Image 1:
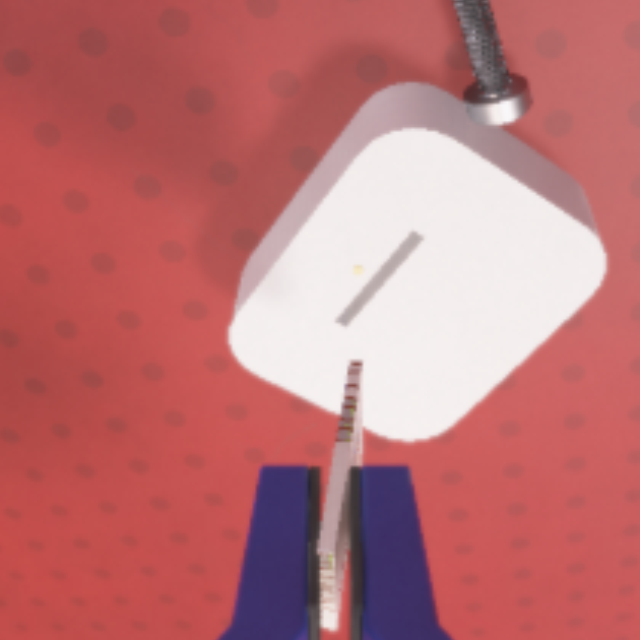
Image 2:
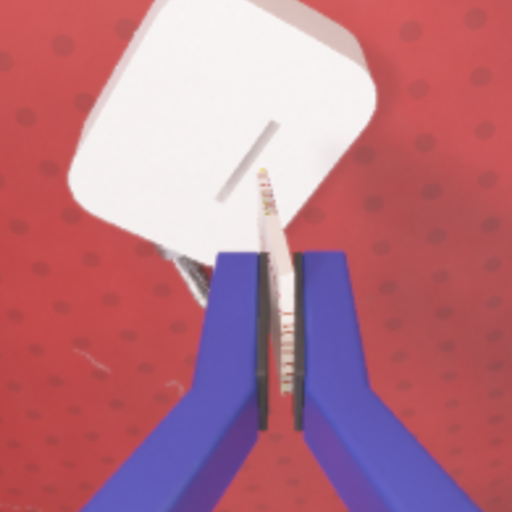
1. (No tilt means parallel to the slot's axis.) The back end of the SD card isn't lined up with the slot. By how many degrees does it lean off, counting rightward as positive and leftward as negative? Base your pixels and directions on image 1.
-5°
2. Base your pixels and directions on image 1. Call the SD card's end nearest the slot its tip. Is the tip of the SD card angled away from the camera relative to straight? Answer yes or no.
no
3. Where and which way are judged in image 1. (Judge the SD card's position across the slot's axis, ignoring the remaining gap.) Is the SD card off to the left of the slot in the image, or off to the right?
It's off to the left.
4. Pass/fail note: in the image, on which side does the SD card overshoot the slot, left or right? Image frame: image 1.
Left
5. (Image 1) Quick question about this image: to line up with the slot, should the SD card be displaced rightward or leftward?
It should be displaced rightward.
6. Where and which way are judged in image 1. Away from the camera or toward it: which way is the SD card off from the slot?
away
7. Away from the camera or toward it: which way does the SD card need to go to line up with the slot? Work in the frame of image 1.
toward
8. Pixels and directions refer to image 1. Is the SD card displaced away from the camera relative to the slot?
Yes
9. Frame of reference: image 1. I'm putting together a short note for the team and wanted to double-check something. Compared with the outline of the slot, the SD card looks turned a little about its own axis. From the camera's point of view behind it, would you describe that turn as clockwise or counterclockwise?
Counterclockwise
